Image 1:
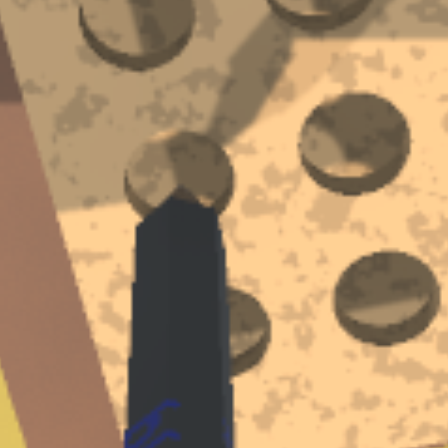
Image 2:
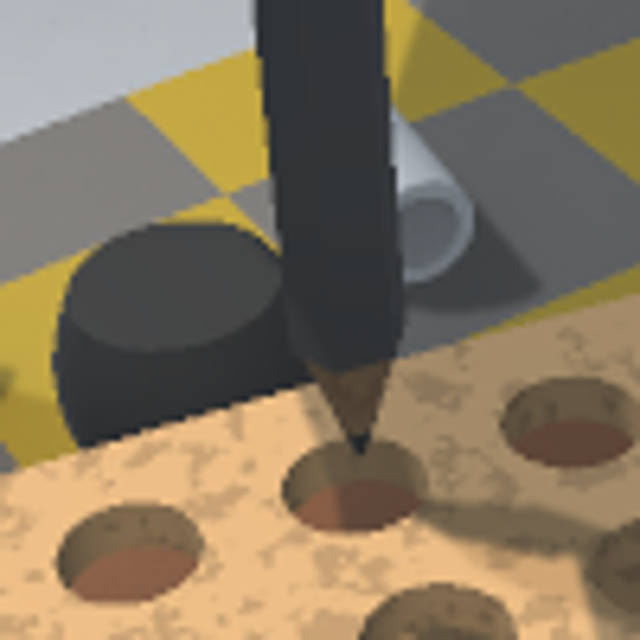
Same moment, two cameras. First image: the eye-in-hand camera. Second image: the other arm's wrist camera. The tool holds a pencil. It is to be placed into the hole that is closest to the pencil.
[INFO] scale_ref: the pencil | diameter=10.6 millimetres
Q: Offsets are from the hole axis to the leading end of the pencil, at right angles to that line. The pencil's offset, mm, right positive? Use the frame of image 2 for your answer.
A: 0.8 mm
